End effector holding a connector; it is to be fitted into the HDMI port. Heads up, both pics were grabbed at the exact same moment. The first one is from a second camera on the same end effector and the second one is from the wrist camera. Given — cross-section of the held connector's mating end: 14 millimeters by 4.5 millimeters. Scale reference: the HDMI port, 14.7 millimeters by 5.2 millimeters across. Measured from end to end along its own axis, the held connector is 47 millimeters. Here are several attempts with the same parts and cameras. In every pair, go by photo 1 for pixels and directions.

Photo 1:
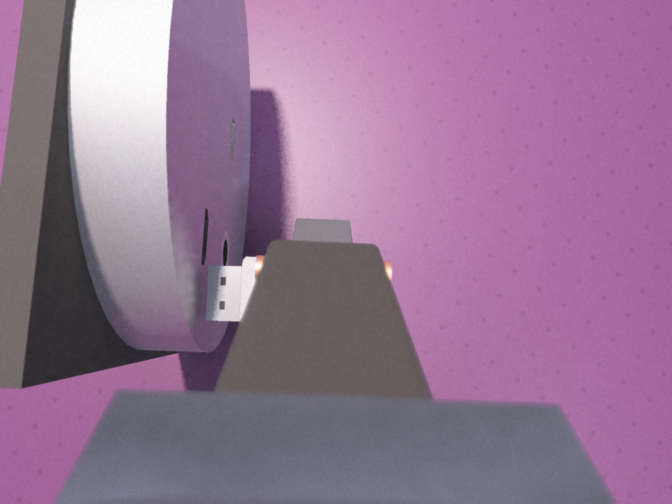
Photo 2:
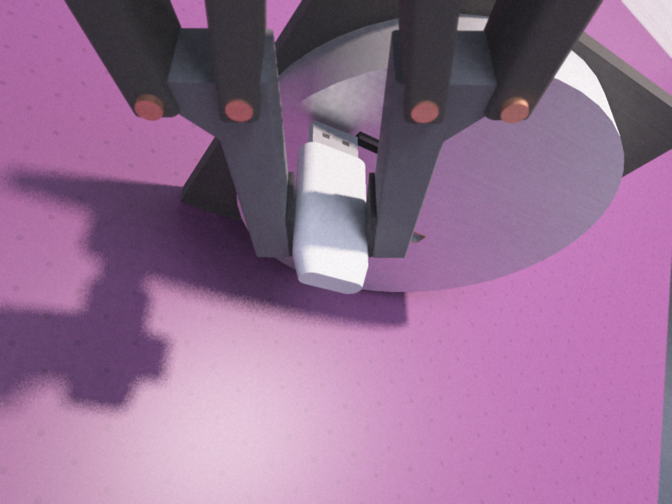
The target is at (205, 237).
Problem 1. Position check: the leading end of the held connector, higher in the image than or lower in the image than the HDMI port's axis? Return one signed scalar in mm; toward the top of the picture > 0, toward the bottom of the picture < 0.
-14.4

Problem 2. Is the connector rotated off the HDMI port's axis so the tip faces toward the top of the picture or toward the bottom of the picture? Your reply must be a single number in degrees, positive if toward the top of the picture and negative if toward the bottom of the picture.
-1

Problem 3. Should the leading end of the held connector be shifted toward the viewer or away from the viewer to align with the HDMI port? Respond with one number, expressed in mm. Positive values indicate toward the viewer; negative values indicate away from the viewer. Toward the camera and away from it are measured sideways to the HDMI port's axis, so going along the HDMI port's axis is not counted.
-0.4

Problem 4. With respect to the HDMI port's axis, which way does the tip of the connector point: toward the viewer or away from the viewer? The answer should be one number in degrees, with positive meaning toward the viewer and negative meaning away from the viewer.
1
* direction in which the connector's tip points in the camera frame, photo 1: [-1.00, -0.03, -0.05]

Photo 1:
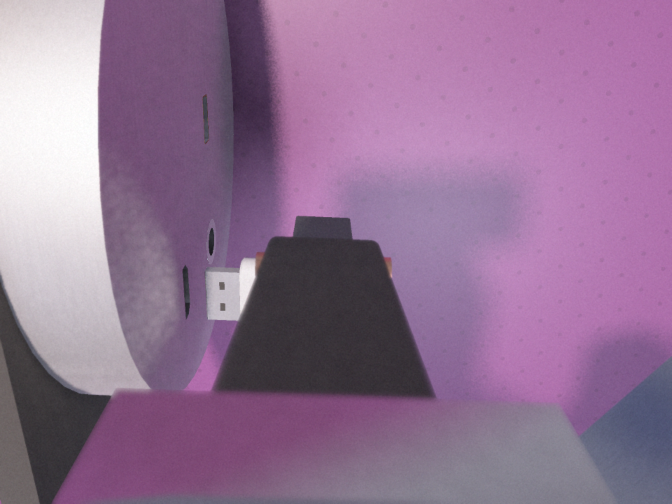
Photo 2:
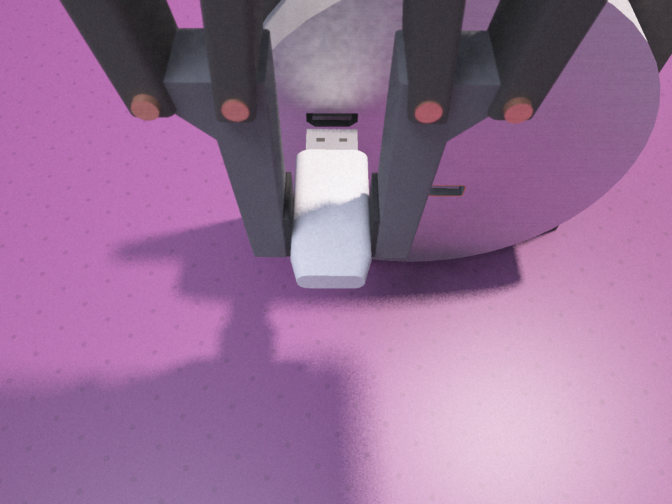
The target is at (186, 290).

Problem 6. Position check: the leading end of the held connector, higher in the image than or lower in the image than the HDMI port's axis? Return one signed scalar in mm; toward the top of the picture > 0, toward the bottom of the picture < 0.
0.0

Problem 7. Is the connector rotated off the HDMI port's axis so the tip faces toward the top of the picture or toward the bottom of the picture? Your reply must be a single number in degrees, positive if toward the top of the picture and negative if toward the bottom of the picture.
0

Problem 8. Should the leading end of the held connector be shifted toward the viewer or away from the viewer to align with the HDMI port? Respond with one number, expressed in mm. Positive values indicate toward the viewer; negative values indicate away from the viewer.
0.0

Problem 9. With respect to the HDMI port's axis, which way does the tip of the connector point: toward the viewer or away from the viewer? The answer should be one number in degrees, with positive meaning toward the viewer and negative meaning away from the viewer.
0
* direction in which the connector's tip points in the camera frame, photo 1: [-1.00, -0.04, -0.03]

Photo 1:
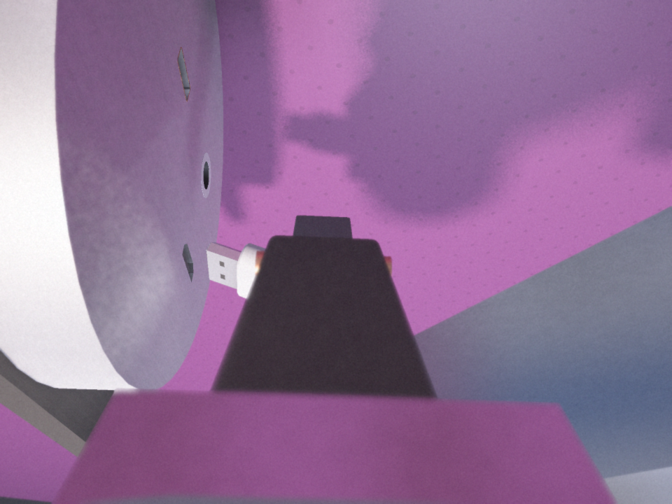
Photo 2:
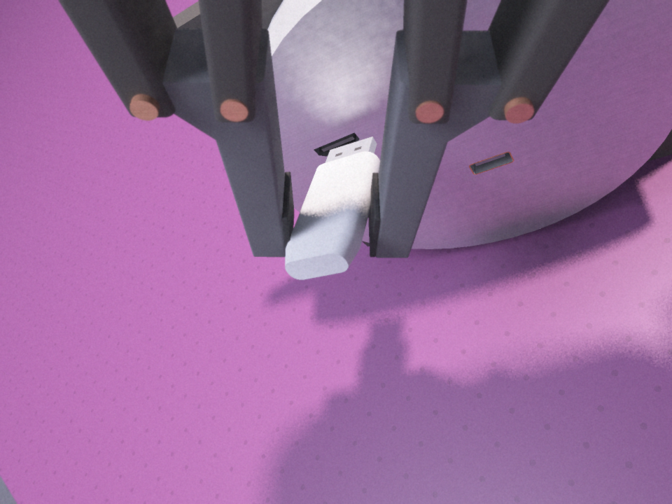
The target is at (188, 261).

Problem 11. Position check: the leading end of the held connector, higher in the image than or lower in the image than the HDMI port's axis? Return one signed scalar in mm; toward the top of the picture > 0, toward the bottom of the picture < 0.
0.9

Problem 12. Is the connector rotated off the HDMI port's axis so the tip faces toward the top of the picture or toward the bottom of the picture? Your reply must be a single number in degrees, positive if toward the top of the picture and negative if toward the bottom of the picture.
16

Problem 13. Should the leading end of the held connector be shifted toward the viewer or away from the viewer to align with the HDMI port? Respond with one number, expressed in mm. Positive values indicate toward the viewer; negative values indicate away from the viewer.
-9.0

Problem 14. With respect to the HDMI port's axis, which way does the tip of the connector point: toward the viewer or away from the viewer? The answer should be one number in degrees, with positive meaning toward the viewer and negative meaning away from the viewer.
-5
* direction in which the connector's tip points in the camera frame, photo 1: [-0.95, -0.32, 0.07]

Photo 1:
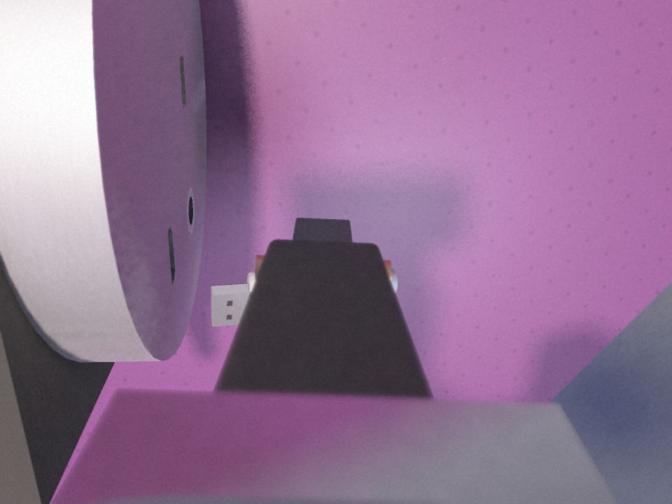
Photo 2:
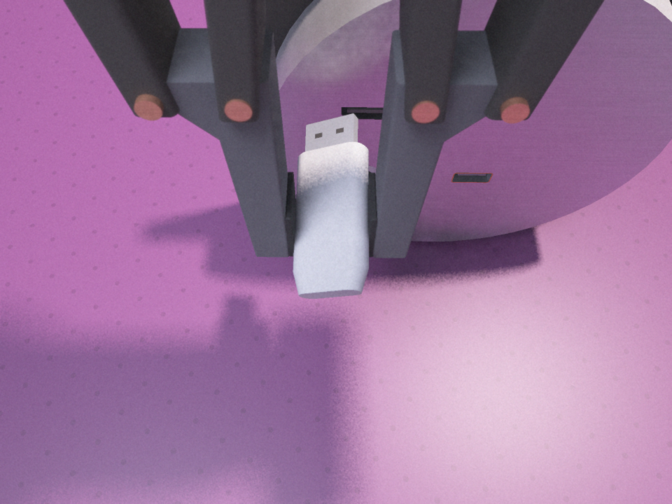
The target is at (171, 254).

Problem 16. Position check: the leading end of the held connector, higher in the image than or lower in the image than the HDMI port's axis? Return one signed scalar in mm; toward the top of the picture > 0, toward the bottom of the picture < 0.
-12.4

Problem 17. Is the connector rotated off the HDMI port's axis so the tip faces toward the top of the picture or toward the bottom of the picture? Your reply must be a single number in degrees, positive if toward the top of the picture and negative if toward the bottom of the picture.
-4

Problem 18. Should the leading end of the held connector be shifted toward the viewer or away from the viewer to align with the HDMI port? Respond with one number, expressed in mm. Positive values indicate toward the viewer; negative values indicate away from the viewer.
-2.8

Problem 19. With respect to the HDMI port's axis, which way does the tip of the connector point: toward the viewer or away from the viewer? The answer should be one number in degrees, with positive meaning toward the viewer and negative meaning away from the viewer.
8
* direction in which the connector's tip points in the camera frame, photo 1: [-0.97, 0.05, -0.25]

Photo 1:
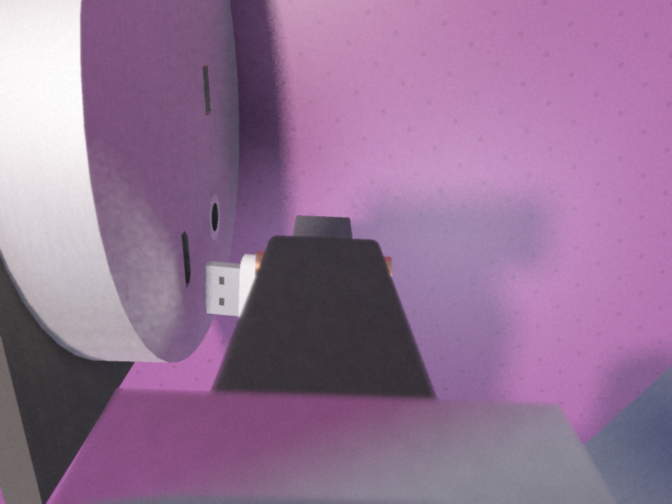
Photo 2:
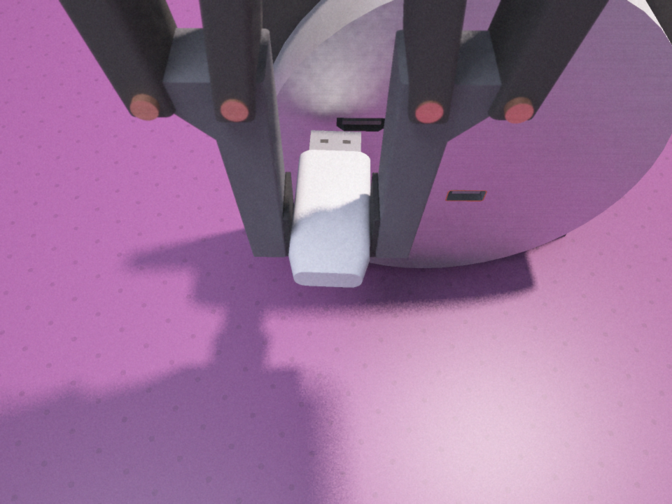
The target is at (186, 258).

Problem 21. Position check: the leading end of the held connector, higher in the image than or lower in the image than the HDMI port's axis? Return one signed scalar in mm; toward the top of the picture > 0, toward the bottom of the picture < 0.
-6.9

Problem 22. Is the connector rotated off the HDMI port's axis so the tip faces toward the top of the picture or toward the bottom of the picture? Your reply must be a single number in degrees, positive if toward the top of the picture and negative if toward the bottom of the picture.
4

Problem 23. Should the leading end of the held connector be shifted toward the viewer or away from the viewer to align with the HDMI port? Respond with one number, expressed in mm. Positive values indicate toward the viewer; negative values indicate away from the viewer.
3.1

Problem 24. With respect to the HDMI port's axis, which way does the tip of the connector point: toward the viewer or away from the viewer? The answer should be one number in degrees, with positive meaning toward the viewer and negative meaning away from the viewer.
1
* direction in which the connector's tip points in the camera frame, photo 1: [-1.00, -0.09, -0.01]

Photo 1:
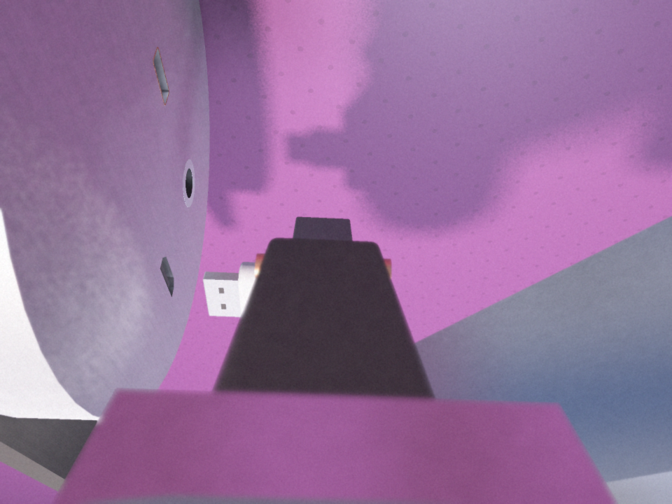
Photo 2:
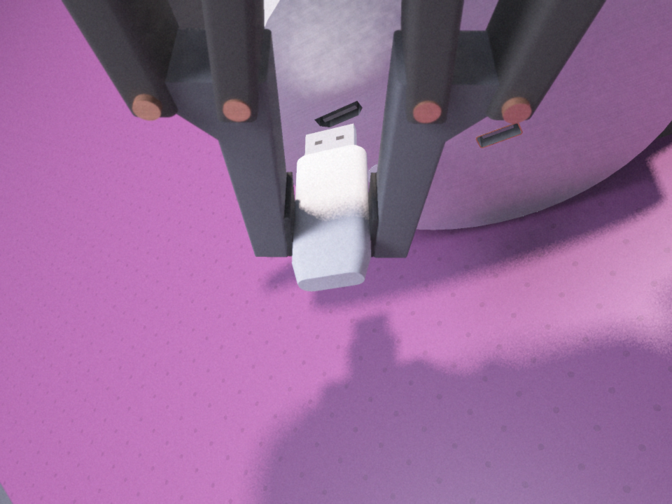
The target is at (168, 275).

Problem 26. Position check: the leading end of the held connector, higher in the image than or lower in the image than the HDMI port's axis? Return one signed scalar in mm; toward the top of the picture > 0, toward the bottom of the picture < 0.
-3.9

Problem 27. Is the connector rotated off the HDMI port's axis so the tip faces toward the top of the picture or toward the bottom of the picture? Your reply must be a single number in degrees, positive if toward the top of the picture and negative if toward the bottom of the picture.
0

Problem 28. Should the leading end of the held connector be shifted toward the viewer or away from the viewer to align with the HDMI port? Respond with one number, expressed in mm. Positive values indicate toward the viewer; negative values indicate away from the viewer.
-2.4

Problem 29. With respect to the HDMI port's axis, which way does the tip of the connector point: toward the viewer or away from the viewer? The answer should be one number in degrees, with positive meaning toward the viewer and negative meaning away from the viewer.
0
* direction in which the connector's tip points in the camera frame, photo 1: [-1.00, -0.04, -0.03]
